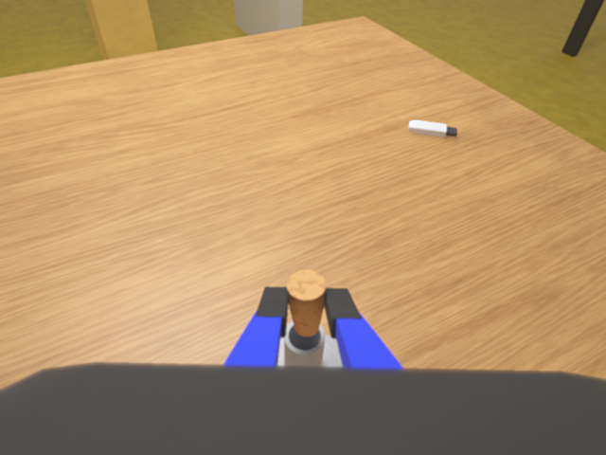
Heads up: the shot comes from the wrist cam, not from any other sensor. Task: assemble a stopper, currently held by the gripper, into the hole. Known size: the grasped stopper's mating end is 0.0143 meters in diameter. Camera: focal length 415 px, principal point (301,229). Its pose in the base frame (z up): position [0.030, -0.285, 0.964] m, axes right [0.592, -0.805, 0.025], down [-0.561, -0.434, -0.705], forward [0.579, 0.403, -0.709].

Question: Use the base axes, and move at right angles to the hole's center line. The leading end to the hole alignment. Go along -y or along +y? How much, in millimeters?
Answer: 0.6 mm +y
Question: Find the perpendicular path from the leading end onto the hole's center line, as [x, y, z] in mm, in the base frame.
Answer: [-0.4, 0.6, 0.0]
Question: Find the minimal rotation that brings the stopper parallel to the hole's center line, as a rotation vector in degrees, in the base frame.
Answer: [3, 0, 0]
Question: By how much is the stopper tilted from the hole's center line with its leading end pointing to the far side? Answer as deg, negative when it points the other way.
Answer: -2
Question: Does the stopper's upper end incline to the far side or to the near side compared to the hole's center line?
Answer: Far side
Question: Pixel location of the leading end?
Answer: (306,325)
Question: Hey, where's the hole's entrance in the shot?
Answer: (304,335)
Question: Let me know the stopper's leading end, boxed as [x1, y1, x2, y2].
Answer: [294, 315, 319, 336]
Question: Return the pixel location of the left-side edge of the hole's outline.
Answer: (288,334)
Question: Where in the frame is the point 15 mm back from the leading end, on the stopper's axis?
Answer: (306,304)
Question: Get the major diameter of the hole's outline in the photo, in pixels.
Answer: 33
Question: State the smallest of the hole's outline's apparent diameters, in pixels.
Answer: 29
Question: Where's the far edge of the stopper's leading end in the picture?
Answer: (307,315)
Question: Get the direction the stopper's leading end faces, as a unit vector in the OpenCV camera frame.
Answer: [0.02, 0.73, 0.68]
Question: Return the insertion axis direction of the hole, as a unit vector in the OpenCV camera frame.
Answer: [-0.03, 0.70, 0.71]
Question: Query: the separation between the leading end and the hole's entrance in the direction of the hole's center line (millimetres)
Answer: 8.1
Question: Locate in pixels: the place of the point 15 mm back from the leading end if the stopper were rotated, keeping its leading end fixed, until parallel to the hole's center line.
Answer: (308,306)
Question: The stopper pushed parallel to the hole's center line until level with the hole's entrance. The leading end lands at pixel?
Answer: (306,335)
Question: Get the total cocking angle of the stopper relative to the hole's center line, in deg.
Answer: 3
